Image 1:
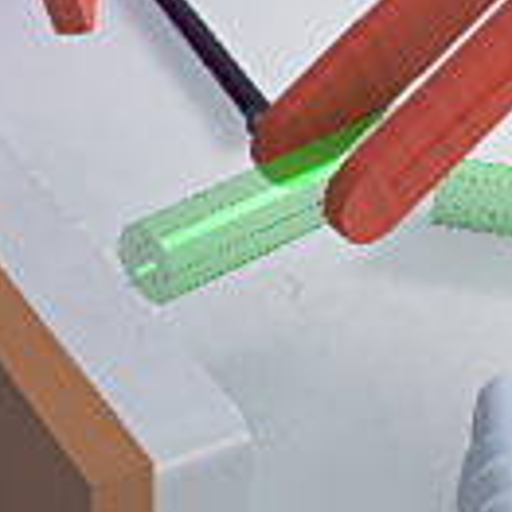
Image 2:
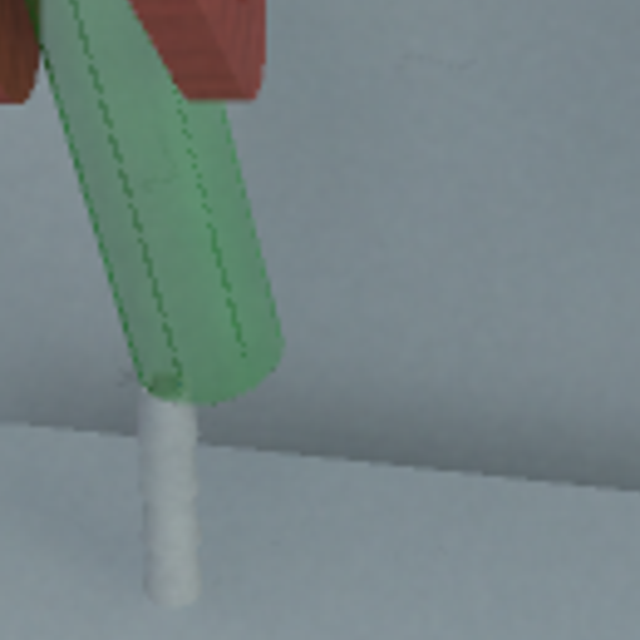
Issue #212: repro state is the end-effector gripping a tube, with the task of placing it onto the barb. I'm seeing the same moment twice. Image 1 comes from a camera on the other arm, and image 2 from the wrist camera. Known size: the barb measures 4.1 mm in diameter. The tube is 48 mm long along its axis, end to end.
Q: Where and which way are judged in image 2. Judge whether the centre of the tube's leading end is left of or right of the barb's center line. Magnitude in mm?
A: right, 3 mm
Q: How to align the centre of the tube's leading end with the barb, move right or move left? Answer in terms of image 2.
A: left
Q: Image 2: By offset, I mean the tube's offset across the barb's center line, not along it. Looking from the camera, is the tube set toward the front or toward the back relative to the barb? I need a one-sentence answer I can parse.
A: It is set toward the front.
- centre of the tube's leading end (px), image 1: (144, 264)
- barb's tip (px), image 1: (109, 257)
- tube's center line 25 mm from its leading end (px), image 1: (305, 189)
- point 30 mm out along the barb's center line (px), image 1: (329, 193)
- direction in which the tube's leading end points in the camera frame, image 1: [-0.71, 0.36, -0.60]
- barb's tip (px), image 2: (165, 384)
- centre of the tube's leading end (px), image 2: (210, 358)
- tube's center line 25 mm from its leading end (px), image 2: (124, 43)
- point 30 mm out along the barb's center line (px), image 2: (150, 6)
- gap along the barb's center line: 3 mm
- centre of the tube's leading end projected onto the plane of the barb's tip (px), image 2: (211, 390)
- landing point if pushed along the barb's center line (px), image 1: (121, 271)
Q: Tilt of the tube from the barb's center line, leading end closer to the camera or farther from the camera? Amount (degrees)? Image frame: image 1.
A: closer, 8 degrees
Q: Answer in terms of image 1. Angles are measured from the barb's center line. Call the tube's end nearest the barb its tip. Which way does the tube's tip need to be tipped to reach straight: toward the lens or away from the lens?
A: Away from the lens, by 8°.
